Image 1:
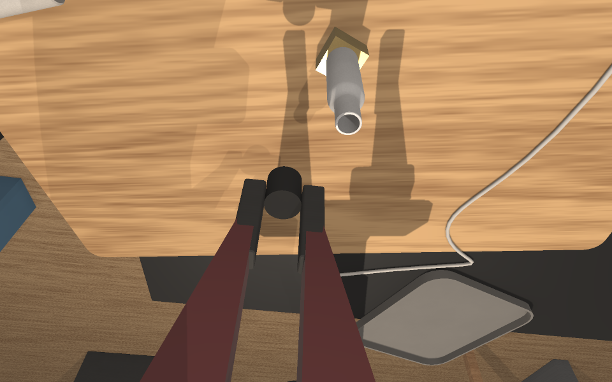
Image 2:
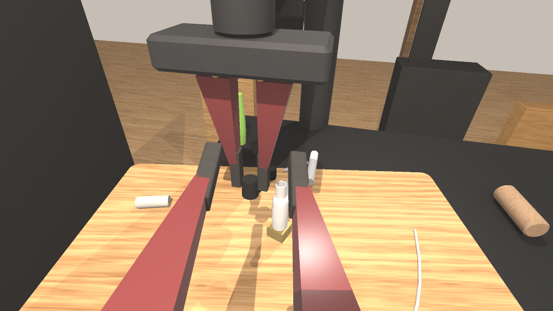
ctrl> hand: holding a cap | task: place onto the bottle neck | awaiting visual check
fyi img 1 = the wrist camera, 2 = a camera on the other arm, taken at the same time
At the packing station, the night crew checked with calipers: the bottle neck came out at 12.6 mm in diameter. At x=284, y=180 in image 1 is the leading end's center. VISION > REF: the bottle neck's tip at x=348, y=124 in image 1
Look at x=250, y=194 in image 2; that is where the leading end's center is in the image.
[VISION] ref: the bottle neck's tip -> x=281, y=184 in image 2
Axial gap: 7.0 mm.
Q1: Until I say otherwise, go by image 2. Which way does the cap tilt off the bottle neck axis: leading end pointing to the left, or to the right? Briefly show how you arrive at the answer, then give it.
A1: Leading end at x=250, y=194
10 mm back along its center line: x=250, y=187
If it were straight, that would be at x=250, y=187
The difference has a component of 0.3 px to the right
At about 0.98 px/mm, that's 0.3 / 0.98 = 0.3 mm
Its tail end leans asin(0.3 / 10) = 2° that way, so its leading end points to the left
Final answer: Left

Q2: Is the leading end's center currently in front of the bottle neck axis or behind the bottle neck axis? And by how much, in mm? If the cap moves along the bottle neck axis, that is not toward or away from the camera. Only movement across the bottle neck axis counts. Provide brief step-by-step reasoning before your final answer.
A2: Image 2: leading end at x=250, y=194, bottle neck at x=281, y=184
Image 1: leading end at x=284, y=180, bottle neck at x=348, y=124
Let g be the gap along the axis, d the offset away from image 2's camera, and s the offset to the right in image 2
s ≈ -33.5 mm
In image 2 it looks -12.5 mm out along the axis: 0.77 g + 0.64 d + 0.04 s = -12.5
In image 1 it looks 23.7 mm out along the axis: 0.54 g - 0.84 d + 0.05 s = 23.7
Solving: g = 6.9 mm, d = -25.8 mm
Final answer: In front, 25.8 mm

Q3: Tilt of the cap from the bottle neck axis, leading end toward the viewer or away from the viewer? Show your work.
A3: If it were straight, the cap would be seen about 48° from end-on
It's seen about 53° from end-on
Its tail end leans 53 - 48 = 5° away from the viewer, so its leading end points toward the viewer
Final answer: Toward
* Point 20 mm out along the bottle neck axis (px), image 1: x=351, y=149
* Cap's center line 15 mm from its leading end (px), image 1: x=283, y=198
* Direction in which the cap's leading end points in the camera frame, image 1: [-0.01, -0.62, 0.79]
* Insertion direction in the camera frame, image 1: [0.02, -0.68, 0.73]
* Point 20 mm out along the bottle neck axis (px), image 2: x=281, y=169
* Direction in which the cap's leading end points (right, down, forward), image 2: [-0.05, 0.87, 0.49]
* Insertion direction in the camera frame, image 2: [-0.02, 0.83, 0.56]
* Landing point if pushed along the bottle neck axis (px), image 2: x=250, y=199
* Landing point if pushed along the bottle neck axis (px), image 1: x=285, y=171

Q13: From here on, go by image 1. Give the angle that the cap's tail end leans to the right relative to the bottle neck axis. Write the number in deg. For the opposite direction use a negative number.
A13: 2
